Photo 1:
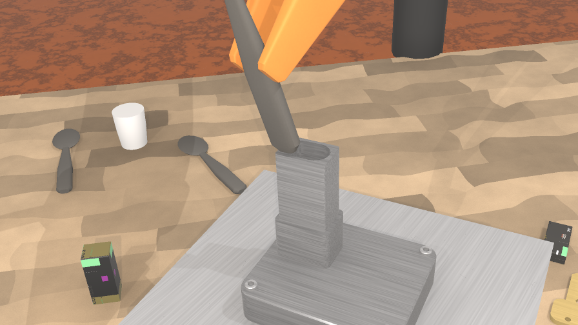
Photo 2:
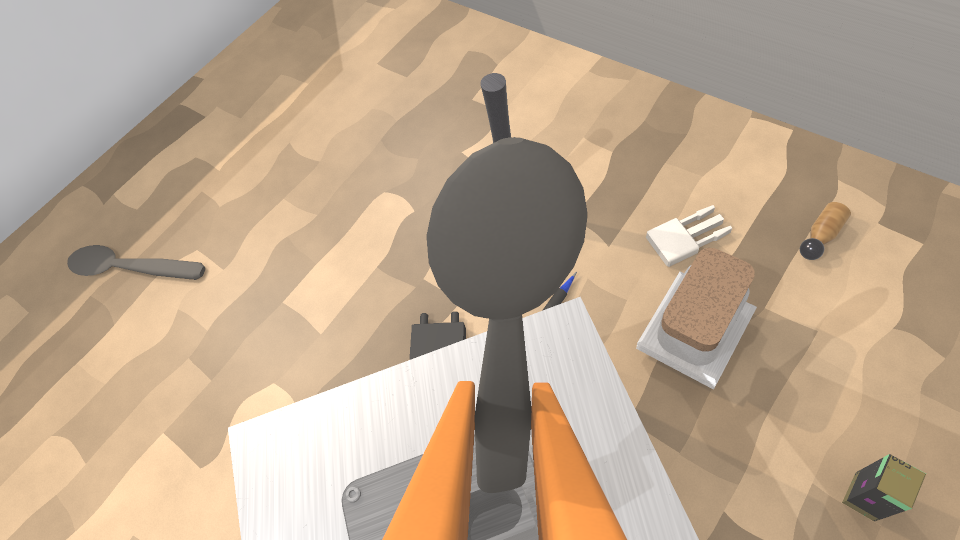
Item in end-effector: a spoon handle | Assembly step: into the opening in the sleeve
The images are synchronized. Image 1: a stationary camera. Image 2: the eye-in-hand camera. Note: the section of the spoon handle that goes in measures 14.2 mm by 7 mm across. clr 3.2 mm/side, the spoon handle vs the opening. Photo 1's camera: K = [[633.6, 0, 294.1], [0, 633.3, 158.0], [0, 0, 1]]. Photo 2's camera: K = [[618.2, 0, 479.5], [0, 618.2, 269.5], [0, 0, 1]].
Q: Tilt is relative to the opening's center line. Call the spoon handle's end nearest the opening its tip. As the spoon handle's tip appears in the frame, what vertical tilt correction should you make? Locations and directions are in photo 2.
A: Tip tilted up
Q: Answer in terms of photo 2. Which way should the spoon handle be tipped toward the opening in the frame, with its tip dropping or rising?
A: rising
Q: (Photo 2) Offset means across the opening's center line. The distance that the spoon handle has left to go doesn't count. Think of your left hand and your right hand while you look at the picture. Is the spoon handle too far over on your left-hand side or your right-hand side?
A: It's too far over on the right-hand side.
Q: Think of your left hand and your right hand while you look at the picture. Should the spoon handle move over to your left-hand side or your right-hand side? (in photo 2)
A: It should move over to the left-hand side.
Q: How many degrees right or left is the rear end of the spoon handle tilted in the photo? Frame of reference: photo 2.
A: 7° right.
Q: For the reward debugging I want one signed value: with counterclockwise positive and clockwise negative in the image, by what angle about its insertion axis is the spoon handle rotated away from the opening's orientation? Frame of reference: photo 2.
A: -8°
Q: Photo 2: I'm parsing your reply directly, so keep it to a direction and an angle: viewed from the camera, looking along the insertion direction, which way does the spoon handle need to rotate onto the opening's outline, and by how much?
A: counterclockwise 8°
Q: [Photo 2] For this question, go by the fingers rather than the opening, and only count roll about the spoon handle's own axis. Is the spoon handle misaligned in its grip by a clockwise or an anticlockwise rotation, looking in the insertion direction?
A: Anticlockwise
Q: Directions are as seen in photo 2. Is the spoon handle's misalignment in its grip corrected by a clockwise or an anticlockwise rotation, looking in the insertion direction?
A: Clockwise
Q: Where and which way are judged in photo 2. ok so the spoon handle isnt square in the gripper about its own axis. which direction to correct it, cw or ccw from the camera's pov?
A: cw
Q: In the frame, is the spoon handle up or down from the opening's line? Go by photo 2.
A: It's up from the line in the frame.
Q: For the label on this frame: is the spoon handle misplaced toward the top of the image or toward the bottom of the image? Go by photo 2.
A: Top
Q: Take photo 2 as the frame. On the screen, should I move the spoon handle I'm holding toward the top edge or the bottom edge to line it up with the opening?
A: bottom
